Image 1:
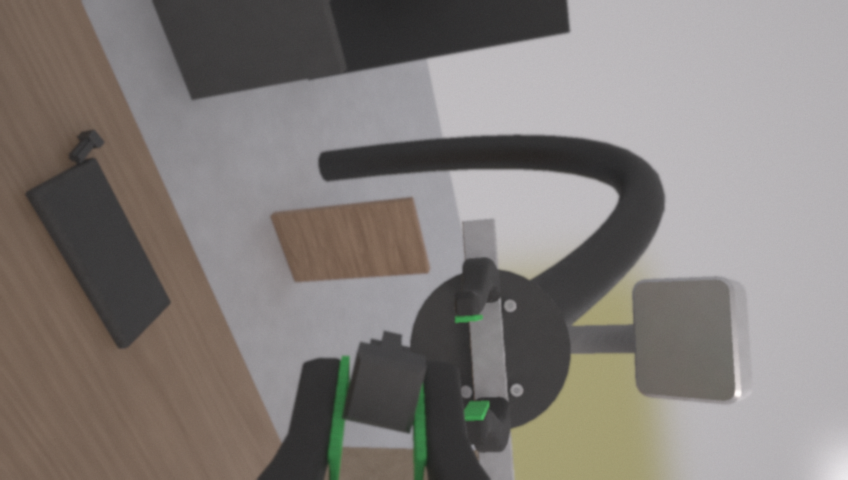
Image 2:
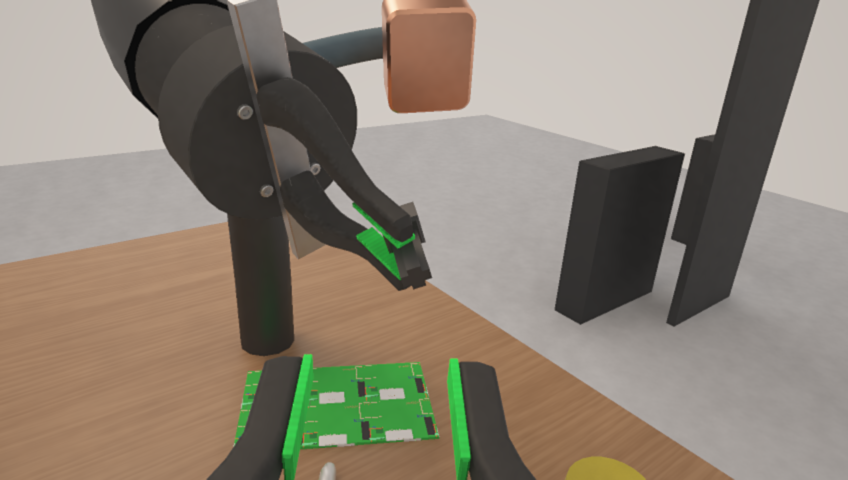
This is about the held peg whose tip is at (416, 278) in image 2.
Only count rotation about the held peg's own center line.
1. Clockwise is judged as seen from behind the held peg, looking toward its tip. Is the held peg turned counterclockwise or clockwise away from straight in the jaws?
clockwise
